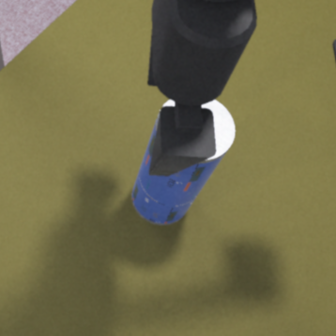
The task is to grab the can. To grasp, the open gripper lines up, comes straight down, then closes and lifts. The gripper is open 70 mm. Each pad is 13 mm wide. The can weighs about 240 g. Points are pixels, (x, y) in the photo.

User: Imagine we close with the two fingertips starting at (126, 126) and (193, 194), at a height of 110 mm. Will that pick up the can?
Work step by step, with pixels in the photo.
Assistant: Way in: clear.
The fingers overlap it by 24 mm from their tips.
They meet a corner or a slope.
That's too steep for friction to hold.
Answer: No
